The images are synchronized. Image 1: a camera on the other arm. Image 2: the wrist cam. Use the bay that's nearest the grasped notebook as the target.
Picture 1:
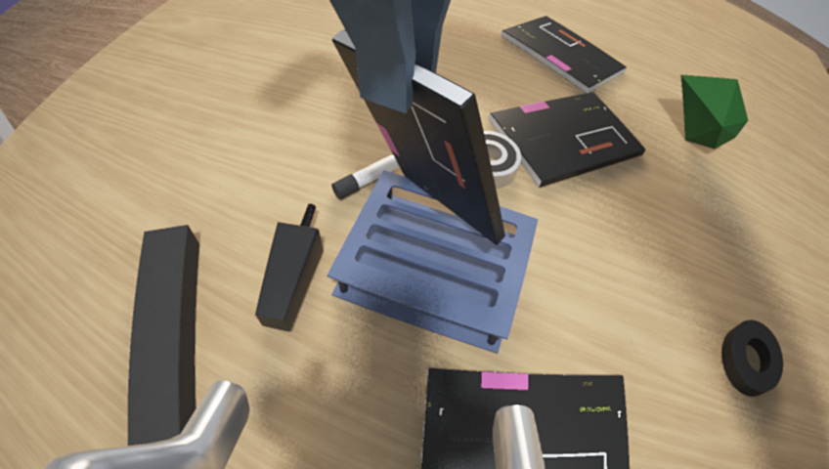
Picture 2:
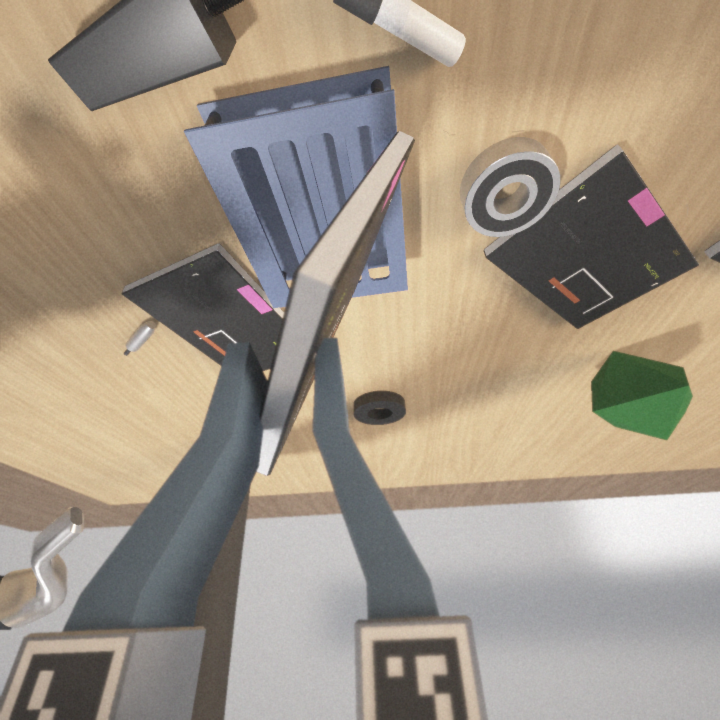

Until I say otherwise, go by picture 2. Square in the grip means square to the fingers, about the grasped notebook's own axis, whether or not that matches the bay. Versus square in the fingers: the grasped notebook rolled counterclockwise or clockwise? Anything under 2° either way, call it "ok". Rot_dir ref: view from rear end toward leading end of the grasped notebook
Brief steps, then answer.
Across its leading end, its midline runs from [366, 220] to [379, 226]
Square in the fingers, that would run from [365, 222] to [379, 223]
So it's rolled about 22° clockwise
Final answer: clockwise

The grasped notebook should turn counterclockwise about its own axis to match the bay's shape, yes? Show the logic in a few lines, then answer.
Across its leading end, its midline runs from [366, 220] to [379, 226]
Matched to the bay, that would run from [365, 223] to [379, 222]
So it's rolled about 27° clockwise
Final answer: yes

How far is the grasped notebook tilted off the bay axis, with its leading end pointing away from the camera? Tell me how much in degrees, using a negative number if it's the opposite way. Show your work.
Leading end at [372, 223]
50 mm back along its center line: [343, 278]
If it were straight, that would be at [379, 304]
The difference has a component of 23.6 px toward the camera
At about 1.98 px/mm, that's 23.6 / 1.98 = 11.9 mm
Its rear end leans asin(11.9 / 50) = 14° that way, so its leading end points away from the camera
Final answer: 14

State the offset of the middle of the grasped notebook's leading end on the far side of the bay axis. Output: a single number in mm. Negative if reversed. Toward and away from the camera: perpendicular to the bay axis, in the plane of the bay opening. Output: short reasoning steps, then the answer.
Picture 2: leading end at [372, 223], bay at [370, 217]
Picture 1: leading end at [451, 203], bay at [451, 210]
Let g be the gap along the axis, d the offset away from picture 2's camera, and s the offset to the right in picture 2
s ≈ 0.6 mm
In picture 2 it looks 2.4 mm out along the axis: 0.56 g + 0.83 d = 2.4
In picture 1 it looks 4.1 mm out along the axis: 0.61 g - 0.15 d + 0.78 s = 4.1
Solving: g = 5.7 mm, d = -1.0 mm
Final answer: -1.0

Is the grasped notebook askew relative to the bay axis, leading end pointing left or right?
right

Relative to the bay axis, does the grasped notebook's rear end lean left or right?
left

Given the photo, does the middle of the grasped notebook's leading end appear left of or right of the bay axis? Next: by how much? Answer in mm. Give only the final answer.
right, 0.6 mm

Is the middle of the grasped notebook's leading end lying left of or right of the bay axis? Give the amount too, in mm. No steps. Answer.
right, 0.6 mm
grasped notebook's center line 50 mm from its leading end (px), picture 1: [431, 152]
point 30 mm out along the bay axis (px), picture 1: [458, 176]
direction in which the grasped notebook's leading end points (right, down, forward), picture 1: [0.26, 0.42, 0.87]
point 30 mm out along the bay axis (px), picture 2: [374, 260]
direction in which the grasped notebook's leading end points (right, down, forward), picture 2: [0.23, -0.66, 0.72]
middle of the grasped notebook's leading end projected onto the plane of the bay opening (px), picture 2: [372, 215]
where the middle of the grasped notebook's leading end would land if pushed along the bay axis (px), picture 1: [450, 209]
